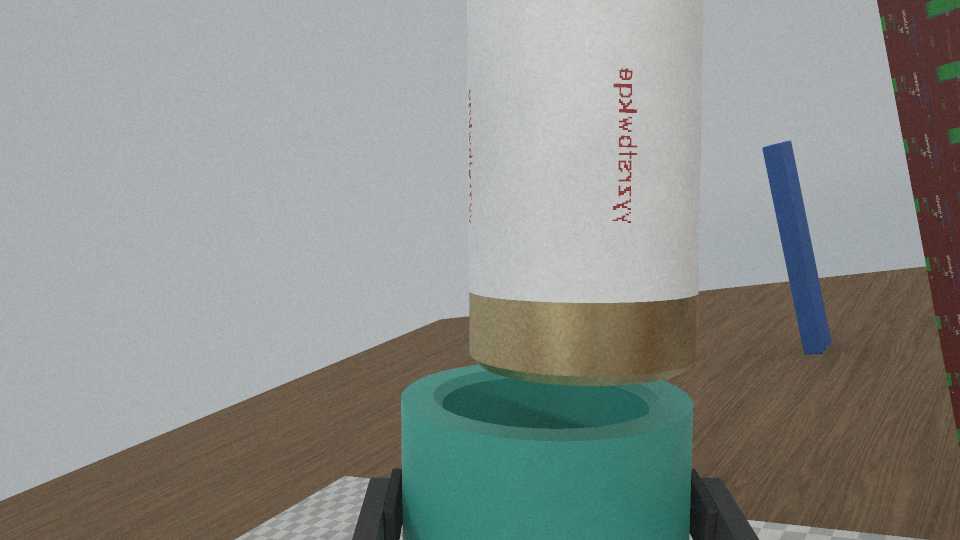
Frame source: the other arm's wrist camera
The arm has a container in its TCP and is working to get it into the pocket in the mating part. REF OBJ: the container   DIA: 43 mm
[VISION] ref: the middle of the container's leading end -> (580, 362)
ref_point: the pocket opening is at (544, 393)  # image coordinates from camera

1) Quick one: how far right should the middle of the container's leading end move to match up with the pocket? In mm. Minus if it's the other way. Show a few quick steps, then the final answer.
Leading end at (580, 362), pocket at (544, 393)
Gap along the axis ≈ 11.4 mm
Pushed straight in, it lands at (579, 419)
Its miss has a component of 35.8 px right
Scale that way ≈ 4.83 px/mm
Offset = 35.8 / 4.83 = 7.4 mm
=> -7.4

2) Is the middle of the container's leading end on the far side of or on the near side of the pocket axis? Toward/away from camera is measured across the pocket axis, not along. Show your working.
Leading end at (580, 362), pocket at (544, 393)
Gap along the axis ≈ 11.4 mm
Pushed straight in, it lands at (579, 419)
Its miss has a component of 25.1 px to the near side
Scale that way ≈ 1.36 px/mm
Offset = 25.1 / 1.36 = 18.5 mm
=> Near side

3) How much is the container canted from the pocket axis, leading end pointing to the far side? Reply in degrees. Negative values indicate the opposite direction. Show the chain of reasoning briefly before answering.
Leading end at (580, 362)
50 mm back along its center line: (581, 100)
If it were straight, that would be at (584, 99)
The difference has a component of 1.0 px to the far side
At about 0.82 px/mm, that's 1.0 / 0.82 = 1.2 mm
Its back end leans asin(1.2 / 50) = 1° that way, so its leading end points to the near side
=> -1

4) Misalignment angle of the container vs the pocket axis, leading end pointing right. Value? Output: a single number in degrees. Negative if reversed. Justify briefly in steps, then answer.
Leading end at (580, 362)
50 mm back along its center line: (581, 100)
If it were straight, that would be at (584, 99)
The difference has a component of 2.1 px left
At about 5.39 px/mm, that's 2.1 / 5.39 = 0.4 mm
Its back end leans asin(0.4 / 50) = 0° that way
=> 0
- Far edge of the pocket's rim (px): (546, 369)
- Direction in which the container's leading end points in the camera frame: [0.00, 1.00, 0.07]
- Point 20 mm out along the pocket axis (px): (545, 304)
